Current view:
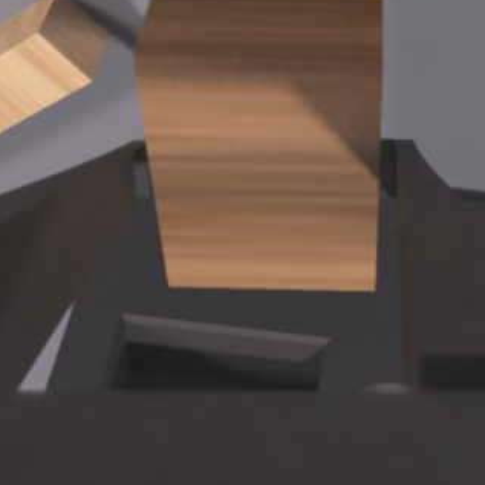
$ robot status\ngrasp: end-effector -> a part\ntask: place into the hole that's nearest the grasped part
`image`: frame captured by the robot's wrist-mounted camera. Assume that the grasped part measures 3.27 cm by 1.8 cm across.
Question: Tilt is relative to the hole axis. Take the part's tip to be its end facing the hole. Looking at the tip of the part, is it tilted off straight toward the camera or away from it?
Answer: Toward

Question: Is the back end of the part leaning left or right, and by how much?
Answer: Left, 6°

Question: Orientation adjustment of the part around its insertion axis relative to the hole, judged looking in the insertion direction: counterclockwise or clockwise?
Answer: clockwise

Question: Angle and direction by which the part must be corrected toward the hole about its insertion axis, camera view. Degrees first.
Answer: 3° clockwise

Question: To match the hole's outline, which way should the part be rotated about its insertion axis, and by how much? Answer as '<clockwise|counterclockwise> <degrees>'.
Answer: clockwise 3

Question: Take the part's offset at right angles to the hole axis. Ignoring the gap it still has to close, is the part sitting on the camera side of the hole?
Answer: No

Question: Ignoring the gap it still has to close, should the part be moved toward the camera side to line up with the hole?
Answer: Yes

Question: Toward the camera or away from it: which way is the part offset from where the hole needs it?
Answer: Away

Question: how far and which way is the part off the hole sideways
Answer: 9 mm right

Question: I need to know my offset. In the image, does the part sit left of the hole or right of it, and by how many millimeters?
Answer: Right of it, 9 mm
